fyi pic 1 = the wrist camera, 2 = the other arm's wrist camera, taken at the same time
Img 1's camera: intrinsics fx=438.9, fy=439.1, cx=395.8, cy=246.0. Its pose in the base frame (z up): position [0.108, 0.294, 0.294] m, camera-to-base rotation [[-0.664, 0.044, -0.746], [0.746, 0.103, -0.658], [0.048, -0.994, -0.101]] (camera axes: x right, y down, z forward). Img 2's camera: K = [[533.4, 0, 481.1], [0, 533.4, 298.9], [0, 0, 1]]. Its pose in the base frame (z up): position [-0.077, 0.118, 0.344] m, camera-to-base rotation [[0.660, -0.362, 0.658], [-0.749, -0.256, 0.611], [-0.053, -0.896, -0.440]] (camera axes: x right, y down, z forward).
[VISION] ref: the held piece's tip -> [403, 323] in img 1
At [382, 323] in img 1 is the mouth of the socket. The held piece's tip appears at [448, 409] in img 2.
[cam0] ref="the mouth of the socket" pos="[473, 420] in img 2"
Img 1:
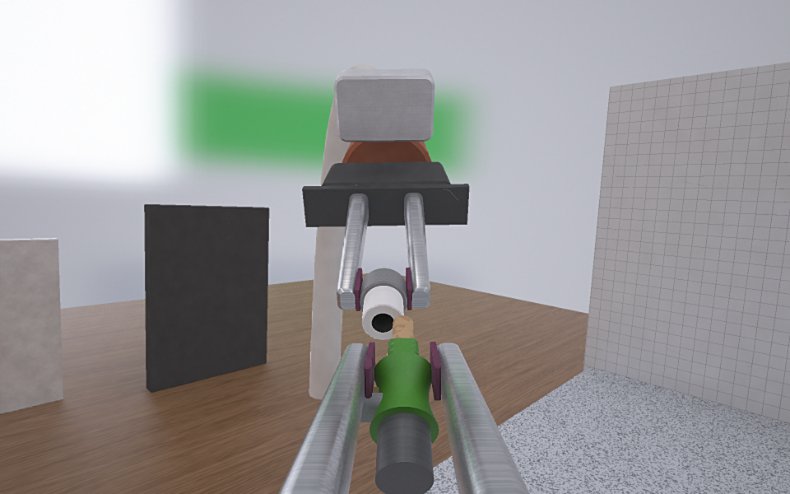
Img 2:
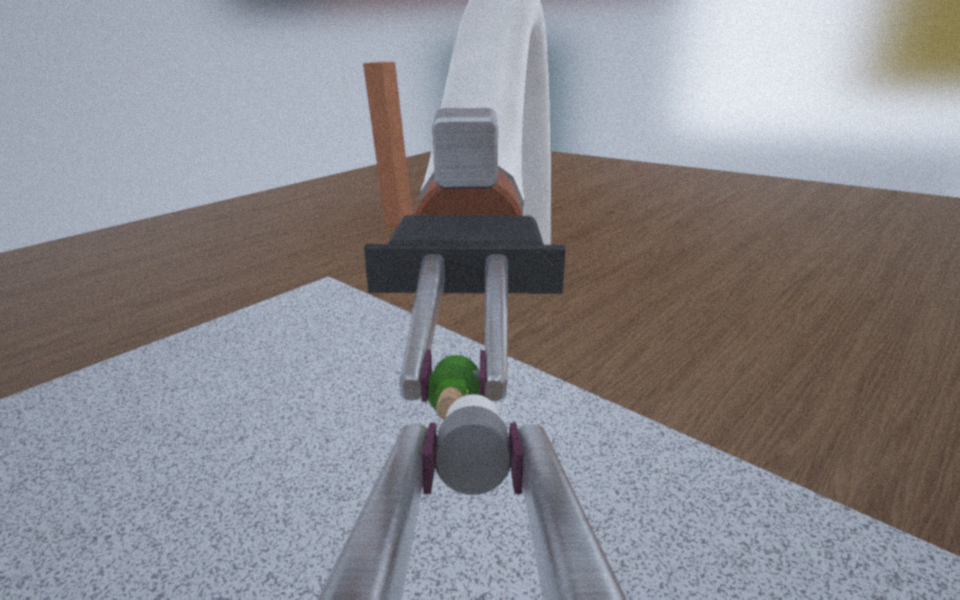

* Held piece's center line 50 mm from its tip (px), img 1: [404, 465]
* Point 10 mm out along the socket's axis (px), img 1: [382, 341]
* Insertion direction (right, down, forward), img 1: [-0.01, -0.41, 0.91]
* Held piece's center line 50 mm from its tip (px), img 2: [457, 374]
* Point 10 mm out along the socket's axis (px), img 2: [473, 407]
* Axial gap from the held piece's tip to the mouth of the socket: 3.2 mm
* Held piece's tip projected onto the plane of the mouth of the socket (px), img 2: [447, 413]
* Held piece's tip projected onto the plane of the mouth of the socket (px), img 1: [402, 317]

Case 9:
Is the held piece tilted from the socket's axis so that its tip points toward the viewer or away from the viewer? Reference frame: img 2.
Toward

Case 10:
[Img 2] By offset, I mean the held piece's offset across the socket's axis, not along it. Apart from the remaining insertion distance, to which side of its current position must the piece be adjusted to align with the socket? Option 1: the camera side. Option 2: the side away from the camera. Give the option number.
2

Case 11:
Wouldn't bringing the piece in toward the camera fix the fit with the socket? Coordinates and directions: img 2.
No

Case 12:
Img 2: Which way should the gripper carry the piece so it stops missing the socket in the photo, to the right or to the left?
It should carry it to the right.

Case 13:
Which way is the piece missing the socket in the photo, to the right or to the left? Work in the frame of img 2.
It's missing it to the left.

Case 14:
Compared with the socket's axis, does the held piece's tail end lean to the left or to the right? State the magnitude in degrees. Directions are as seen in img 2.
Right, 1 degree
